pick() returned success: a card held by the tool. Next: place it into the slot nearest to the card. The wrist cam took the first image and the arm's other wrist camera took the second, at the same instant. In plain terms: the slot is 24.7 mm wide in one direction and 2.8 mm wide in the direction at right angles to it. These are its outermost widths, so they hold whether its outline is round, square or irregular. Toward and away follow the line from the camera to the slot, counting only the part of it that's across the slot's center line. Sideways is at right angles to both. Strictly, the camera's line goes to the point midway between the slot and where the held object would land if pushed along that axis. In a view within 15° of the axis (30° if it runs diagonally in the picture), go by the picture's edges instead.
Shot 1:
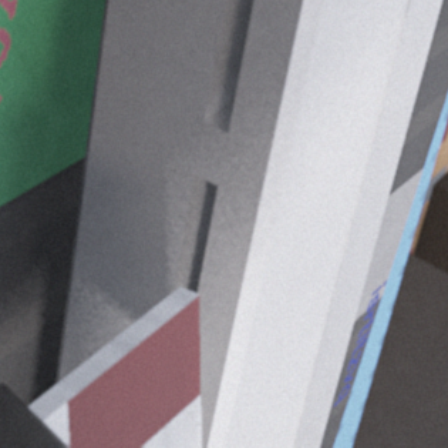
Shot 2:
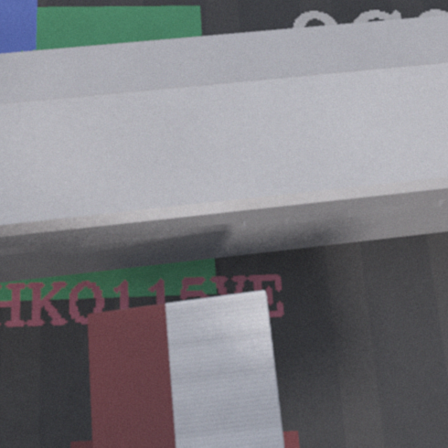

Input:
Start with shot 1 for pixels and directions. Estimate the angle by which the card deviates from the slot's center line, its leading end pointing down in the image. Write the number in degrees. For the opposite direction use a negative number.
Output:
1.1
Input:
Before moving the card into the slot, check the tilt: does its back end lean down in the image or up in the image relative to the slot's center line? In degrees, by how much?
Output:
1.1° up
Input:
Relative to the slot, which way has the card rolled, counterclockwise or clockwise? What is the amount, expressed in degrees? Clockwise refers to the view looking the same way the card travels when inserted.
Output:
12.5° counterclockwise
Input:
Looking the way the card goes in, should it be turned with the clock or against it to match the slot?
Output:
With it
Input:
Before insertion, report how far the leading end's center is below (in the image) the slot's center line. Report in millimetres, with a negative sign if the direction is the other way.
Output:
9.2
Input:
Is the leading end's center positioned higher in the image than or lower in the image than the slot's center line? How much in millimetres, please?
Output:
9.2 mm lower
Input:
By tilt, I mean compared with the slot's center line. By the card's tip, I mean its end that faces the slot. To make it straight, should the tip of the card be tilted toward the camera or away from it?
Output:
The tip should be tilted 2.7° toward the camera.
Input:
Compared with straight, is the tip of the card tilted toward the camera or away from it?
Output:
The tip is tilted 2.7° away from the camera.
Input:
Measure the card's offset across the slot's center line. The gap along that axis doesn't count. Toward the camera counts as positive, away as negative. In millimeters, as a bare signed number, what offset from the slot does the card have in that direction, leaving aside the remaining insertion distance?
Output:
4.6
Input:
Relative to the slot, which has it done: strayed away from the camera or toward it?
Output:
toward
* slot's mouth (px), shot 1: (188, 275)
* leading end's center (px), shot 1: (192, 401)
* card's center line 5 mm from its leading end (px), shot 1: (161, 429)
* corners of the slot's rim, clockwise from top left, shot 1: (194, 173), (218, 186), (182, 369), (161, 355)
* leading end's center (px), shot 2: (176, 303)
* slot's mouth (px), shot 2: (163, 233)
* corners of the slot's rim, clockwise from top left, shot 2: (79, 239), (245, 221), (244, 228), (80, 246)
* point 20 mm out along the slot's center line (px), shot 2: (180, 366)
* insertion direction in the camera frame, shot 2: [-0.14, -0.91, 0.39]
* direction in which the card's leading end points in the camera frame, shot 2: [-0.09, -0.91, 0.39]
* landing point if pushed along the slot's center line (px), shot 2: (164, 208)
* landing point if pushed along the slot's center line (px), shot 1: (273, 326)
